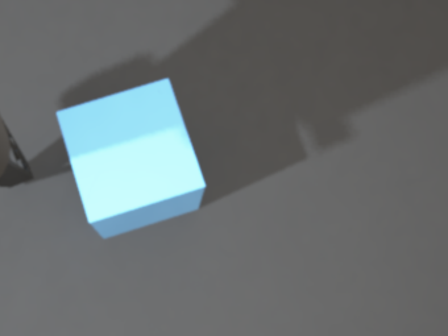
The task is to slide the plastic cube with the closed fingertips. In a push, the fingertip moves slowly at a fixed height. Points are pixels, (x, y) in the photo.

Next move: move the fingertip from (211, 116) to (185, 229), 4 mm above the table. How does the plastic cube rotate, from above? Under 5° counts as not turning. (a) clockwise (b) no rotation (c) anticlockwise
a
